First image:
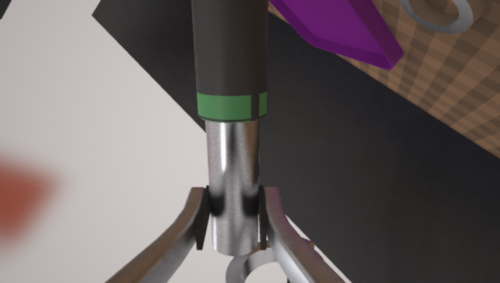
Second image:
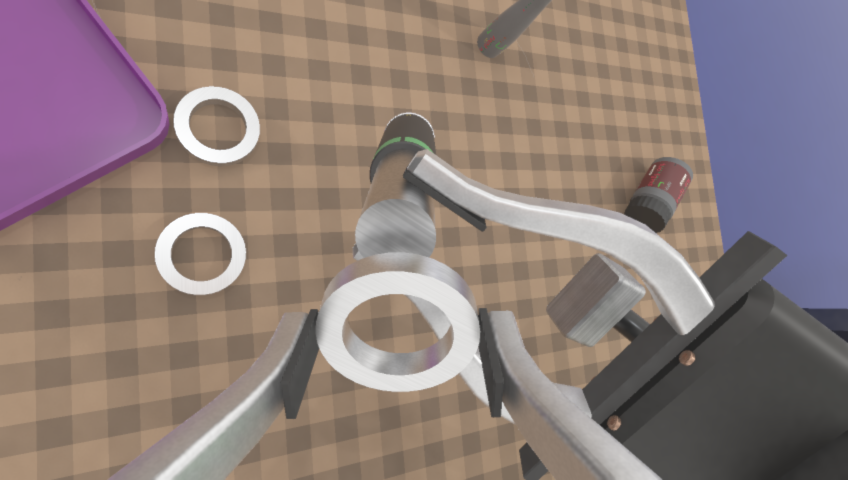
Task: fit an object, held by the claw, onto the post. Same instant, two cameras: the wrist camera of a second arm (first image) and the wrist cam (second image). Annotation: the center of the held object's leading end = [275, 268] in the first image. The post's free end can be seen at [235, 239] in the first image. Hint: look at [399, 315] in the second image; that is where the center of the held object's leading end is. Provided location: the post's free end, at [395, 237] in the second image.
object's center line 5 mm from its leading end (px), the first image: [276, 277]
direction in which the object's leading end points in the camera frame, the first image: [-0.13, -0.96, -0.23]
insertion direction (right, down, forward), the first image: [0.00, -0.95, -0.31]
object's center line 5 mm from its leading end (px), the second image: [398, 327]
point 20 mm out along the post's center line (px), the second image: [391, 269]
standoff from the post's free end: 0.0046 m
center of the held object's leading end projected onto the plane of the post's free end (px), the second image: [400, 307]
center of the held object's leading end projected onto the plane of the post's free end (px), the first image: [275, 260]

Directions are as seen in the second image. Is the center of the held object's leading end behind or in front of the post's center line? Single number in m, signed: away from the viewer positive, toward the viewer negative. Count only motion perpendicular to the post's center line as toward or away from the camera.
+0.0230

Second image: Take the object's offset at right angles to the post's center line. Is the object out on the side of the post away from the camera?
Yes

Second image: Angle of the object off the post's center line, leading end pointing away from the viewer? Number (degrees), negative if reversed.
-9

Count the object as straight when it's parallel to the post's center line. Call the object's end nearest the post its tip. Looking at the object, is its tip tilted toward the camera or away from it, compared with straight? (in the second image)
toward

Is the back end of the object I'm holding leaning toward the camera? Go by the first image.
Yes.

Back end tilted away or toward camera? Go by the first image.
toward
